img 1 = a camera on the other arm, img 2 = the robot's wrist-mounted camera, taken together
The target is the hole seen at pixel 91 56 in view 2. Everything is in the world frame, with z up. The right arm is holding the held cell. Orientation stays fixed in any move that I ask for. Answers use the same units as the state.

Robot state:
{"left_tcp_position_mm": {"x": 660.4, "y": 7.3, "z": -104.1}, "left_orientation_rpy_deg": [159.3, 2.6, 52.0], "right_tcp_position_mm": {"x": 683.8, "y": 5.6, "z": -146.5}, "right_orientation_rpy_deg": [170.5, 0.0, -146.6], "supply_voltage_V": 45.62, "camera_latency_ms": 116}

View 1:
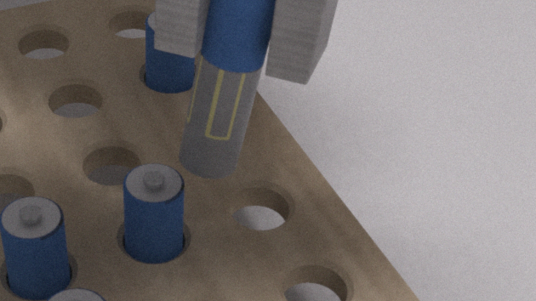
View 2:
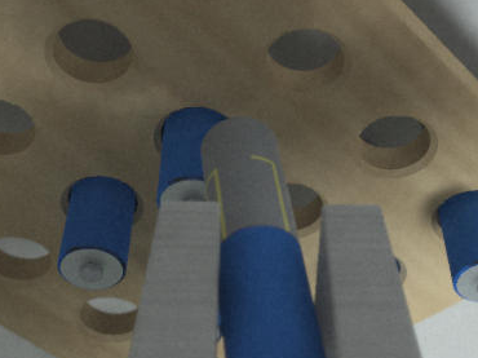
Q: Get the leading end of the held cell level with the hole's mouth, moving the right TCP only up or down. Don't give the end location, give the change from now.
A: {"x": 0.0, "y": 0.0, "z": -12.1}
